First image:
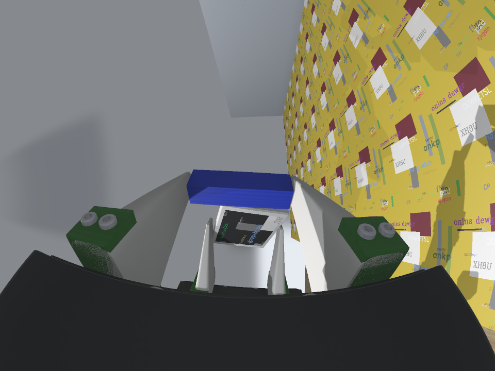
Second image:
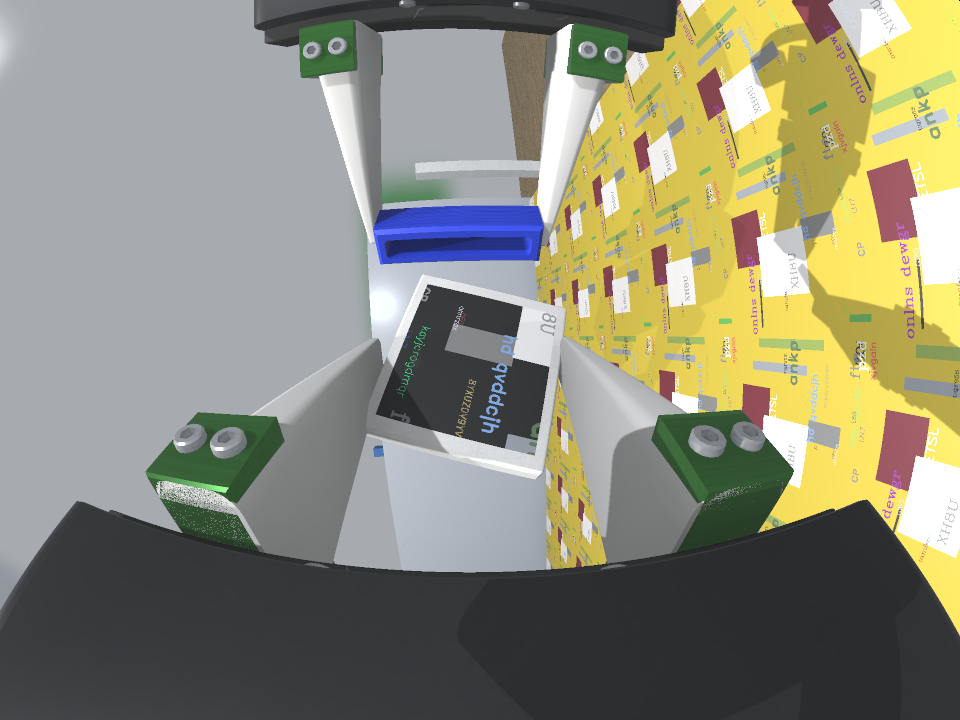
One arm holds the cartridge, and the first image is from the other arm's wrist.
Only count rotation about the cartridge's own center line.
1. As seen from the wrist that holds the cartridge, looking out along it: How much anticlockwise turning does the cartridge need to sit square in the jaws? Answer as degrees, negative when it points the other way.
5
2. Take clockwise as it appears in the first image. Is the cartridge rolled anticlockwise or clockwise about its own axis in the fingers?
anticlockwise
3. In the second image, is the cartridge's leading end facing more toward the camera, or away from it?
away
